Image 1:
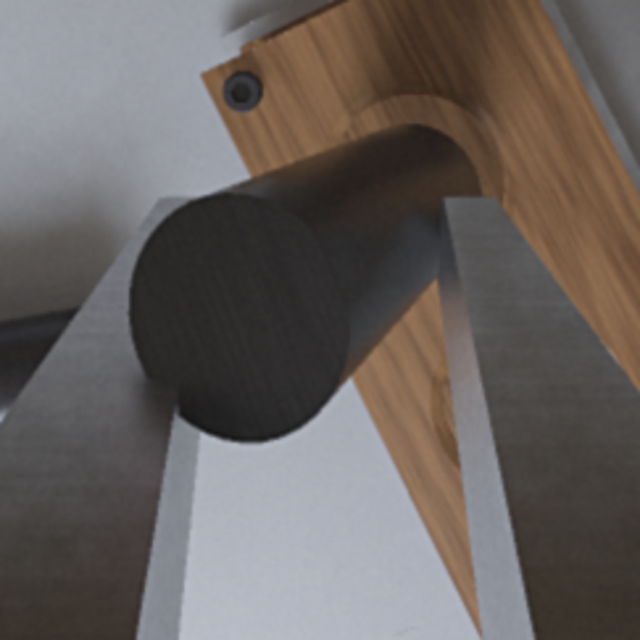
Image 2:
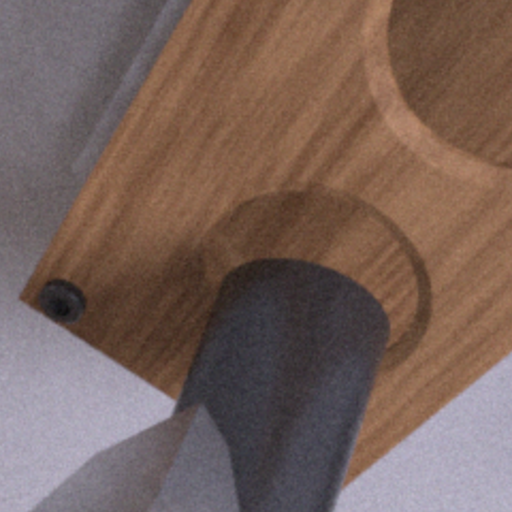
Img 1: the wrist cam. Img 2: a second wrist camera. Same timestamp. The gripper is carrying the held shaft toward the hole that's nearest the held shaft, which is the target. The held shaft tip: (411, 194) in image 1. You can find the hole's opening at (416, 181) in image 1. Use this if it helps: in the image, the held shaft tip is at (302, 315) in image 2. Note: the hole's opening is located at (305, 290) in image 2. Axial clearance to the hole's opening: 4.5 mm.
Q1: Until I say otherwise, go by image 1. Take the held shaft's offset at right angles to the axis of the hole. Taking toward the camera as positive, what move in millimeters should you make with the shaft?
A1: 1 mm
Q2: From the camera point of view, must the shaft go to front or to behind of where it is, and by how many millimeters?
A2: To front, 1 mm
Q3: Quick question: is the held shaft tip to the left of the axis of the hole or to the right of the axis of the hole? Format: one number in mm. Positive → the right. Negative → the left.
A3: 0
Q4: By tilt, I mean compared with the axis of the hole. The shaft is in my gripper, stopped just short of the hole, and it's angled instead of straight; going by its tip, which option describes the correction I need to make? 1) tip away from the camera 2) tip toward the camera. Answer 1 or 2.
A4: 2
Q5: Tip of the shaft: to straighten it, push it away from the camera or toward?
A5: Toward
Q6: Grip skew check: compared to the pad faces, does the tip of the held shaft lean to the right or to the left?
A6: Right
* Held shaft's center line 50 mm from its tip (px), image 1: (296, 273)
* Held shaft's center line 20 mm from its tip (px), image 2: (254, 454)
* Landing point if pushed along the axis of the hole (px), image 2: (312, 292)
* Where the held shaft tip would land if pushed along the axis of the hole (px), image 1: (412, 185)
